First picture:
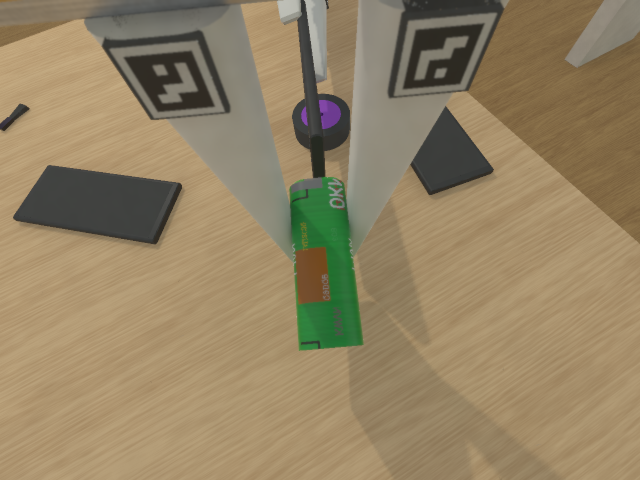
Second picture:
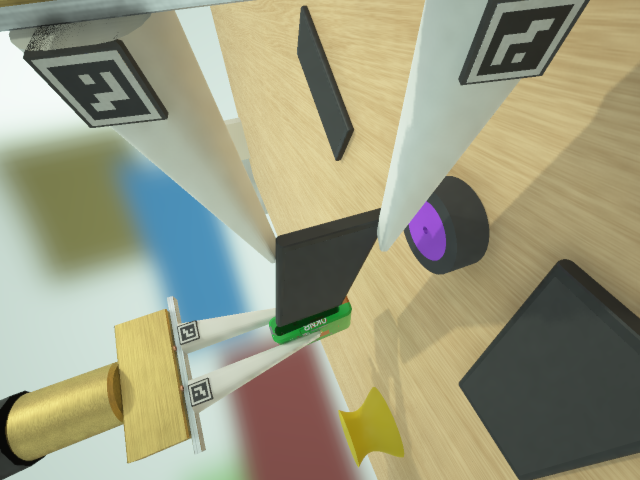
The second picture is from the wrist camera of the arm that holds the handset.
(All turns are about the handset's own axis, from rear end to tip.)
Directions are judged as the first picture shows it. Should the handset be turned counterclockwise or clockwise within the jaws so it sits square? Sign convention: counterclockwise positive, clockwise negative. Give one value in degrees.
17
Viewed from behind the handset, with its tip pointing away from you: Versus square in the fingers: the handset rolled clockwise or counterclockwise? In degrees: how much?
17° counterclockwise
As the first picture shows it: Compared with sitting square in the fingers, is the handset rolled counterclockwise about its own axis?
No
